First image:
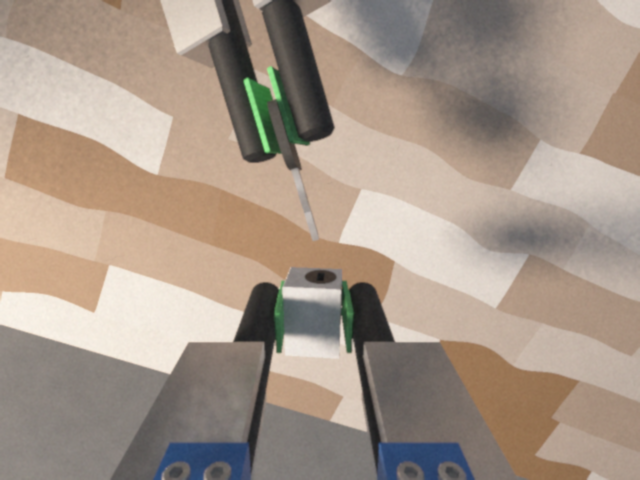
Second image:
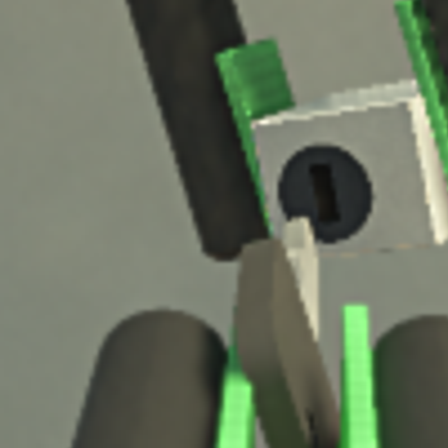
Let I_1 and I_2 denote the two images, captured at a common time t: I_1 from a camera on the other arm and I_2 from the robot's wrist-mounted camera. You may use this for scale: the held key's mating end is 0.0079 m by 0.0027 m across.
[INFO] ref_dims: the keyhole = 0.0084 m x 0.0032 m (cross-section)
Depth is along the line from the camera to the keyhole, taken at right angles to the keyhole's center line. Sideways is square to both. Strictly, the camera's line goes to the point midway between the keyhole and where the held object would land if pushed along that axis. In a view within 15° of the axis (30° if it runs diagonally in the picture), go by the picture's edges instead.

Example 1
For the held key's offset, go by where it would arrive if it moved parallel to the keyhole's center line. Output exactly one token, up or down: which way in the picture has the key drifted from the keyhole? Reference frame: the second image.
down
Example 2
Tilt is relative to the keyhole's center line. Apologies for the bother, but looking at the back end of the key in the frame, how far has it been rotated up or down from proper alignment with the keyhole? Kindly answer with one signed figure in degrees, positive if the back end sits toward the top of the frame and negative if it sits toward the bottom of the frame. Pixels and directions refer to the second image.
-18.9°
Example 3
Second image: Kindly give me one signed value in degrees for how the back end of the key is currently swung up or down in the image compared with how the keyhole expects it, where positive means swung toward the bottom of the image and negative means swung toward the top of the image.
+18.9°
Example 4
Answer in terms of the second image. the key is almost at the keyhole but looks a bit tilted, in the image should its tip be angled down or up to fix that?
its tip should be angled down.
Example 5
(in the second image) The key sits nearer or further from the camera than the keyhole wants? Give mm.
Nearer, 1.5 mm.
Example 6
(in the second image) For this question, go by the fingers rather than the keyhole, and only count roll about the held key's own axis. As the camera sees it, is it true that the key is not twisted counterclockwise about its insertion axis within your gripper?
No
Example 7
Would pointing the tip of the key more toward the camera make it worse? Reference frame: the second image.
No
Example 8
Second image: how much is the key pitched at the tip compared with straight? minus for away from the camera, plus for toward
-12.9°
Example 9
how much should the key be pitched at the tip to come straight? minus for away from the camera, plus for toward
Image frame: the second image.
+12.9°
